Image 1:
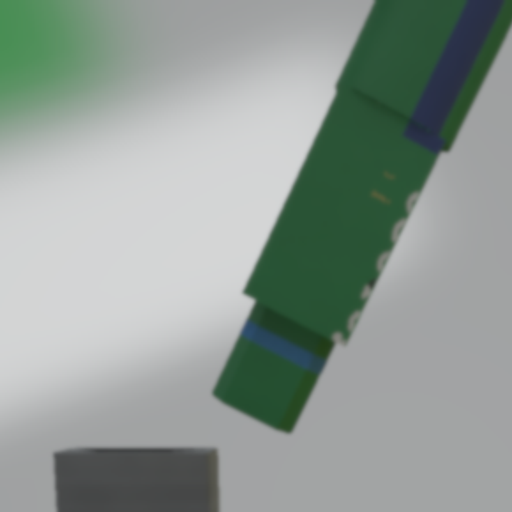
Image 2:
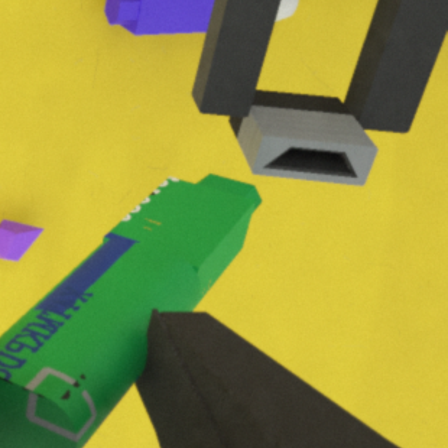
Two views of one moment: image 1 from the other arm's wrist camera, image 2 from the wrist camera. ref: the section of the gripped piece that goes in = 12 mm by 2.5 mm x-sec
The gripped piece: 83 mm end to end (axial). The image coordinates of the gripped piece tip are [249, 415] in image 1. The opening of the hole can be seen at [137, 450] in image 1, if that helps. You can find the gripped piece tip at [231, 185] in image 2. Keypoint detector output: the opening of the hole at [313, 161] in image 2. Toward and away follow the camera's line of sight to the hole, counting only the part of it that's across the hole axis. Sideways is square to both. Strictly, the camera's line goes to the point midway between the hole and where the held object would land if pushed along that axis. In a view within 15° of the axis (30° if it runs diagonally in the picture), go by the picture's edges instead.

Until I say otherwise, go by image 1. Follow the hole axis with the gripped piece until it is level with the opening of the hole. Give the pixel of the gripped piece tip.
[250, 447]
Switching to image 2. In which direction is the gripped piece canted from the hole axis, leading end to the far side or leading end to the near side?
Far side
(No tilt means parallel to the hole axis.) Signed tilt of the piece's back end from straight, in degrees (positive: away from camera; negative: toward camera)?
-18°
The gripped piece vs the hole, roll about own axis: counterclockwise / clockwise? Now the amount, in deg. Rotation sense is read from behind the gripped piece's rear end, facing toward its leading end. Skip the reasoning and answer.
2° counterclockwise
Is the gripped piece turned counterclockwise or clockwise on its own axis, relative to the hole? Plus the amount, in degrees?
2° counterclockwise
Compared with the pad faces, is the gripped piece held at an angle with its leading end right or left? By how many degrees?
38° right
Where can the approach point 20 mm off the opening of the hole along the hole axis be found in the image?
[345, 213]
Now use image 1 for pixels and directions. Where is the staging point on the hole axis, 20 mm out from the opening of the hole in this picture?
[131, 290]
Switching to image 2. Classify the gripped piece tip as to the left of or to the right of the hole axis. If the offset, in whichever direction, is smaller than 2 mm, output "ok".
Left
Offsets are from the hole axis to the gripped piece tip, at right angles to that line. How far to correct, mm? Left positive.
-14 mm
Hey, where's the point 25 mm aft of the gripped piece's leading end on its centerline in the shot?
[183, 236]
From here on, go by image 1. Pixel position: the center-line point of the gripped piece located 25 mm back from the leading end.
[333, 241]
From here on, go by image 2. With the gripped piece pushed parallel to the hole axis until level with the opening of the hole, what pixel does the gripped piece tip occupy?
[226, 174]
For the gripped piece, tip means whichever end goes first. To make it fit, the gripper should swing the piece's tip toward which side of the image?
Left
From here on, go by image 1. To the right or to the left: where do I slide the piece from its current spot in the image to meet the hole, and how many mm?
To the left, 14 mm
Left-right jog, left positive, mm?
14 mm
